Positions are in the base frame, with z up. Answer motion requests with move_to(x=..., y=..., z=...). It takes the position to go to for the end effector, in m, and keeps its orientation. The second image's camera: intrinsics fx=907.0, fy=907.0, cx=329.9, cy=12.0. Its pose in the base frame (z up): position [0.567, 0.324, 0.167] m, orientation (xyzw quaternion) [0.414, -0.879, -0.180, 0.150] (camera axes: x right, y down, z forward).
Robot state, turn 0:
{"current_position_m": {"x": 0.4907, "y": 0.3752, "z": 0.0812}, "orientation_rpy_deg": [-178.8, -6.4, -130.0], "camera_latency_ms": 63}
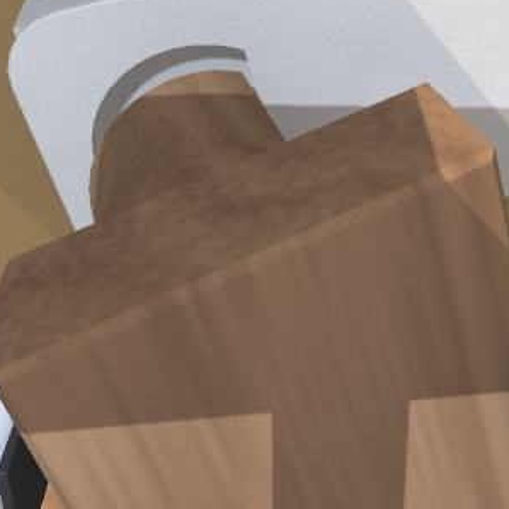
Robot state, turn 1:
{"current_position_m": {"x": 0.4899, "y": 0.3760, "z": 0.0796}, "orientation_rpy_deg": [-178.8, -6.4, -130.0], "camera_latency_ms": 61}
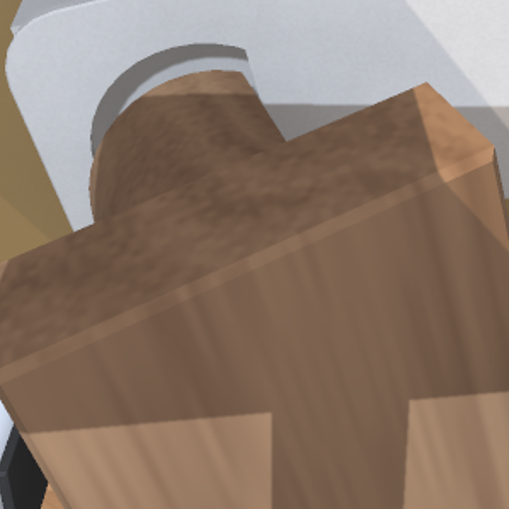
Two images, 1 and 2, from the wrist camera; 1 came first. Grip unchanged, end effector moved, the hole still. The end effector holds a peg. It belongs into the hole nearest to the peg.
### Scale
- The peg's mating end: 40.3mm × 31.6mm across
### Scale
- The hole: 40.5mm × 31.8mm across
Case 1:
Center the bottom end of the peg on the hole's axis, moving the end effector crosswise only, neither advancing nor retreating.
move_to(x=0.4918, y=0.3748, z=0.0796)

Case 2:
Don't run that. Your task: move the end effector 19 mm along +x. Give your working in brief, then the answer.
Now at {"x": 0.4899, "y": 0.3760, "z": 0.0796}
Move by {"x": 0.0190, "y": 0.0000, "z": 0.0000}
x: 0.4899 + 0.0190 = 0.5089
y: 0.3760 + 0.0000 = 0.3760
z: 0.0796 + 0.0000 = 0.0796
=> move_to(x=0.5089, y=0.3760, z=0.0796)
